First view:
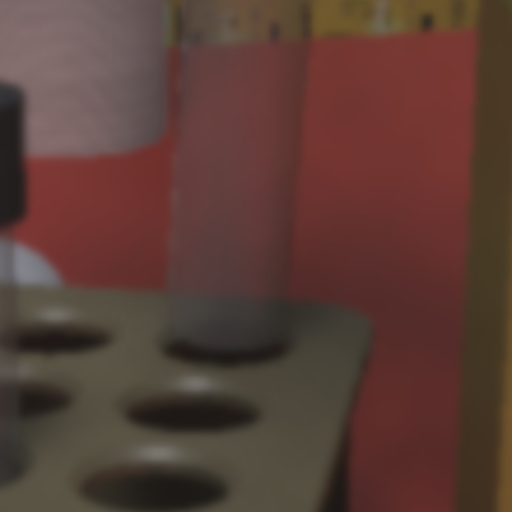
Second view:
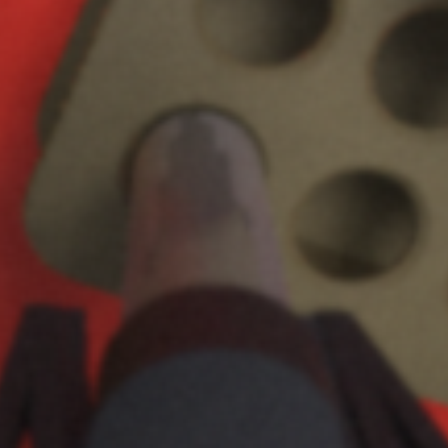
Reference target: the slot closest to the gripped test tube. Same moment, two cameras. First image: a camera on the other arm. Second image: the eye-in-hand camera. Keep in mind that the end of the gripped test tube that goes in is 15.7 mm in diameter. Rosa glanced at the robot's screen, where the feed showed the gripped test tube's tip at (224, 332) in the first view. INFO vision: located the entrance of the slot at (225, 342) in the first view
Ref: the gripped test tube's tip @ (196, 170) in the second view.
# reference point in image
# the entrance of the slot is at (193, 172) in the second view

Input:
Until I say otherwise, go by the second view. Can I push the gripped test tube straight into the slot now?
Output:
Not yet. Tilt the gripped test tube's back end 4.7° away from the camera, pivoting on its tip. Move the gripped test tube 1 mm away from the camera. Then slide it straight in.
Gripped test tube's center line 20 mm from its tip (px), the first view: (235, 188)
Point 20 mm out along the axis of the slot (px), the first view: (226, 196)
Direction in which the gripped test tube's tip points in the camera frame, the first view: [-0.04, 0.92, 0.38]
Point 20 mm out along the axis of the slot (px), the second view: (204, 235)
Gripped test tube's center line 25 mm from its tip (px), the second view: (201, 236)
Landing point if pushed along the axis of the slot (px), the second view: (196, 166)
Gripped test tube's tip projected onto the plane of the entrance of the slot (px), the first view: (224, 344)
